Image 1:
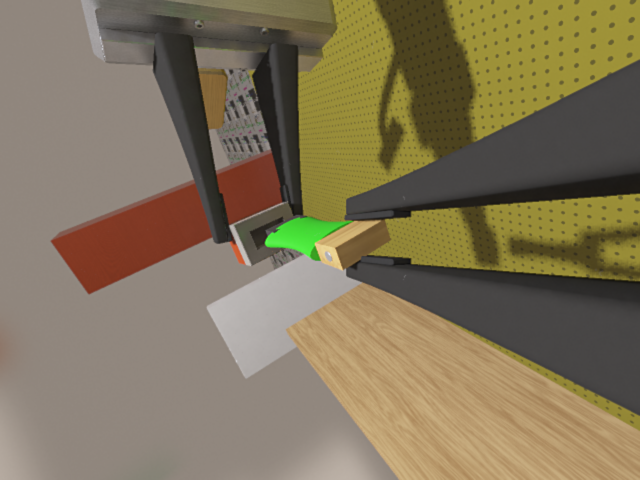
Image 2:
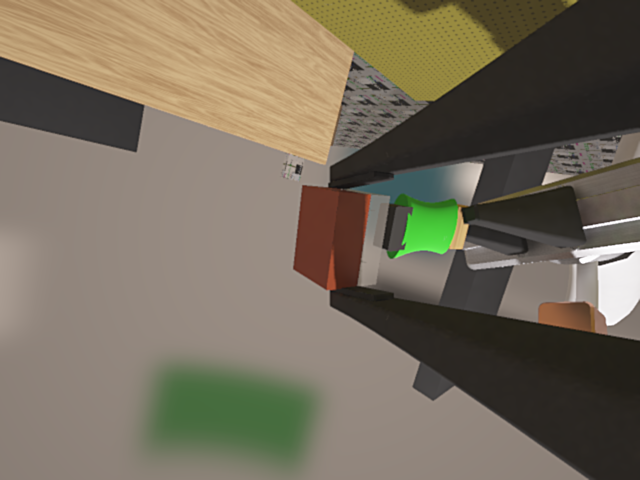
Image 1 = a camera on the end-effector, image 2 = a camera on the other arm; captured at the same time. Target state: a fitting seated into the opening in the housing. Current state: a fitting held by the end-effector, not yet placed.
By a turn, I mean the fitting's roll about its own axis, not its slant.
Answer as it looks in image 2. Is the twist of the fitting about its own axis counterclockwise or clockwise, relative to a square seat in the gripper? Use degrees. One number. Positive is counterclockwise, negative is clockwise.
-26
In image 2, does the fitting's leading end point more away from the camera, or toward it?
toward
